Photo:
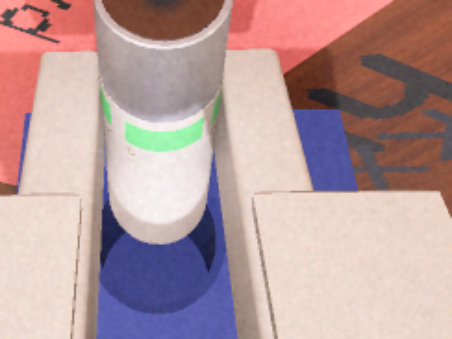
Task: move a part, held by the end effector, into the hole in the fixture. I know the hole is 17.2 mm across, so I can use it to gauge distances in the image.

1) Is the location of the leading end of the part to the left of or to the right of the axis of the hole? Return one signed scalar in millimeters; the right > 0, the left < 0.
0.1
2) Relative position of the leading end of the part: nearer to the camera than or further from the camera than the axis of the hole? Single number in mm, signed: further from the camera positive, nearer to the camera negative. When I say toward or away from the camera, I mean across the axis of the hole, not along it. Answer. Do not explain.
4.7
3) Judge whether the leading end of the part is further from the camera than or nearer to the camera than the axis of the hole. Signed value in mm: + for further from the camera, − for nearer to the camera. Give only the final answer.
4.7
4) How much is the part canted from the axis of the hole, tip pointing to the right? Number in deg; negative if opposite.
0
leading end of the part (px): (157, 191)
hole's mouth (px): (156, 231)
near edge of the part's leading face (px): (156, 245)
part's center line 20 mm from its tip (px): (159, 125)
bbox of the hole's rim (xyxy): [96, 169, 216, 300]
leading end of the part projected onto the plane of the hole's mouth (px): (157, 196)
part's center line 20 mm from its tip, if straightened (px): (159, 125)
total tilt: 0°
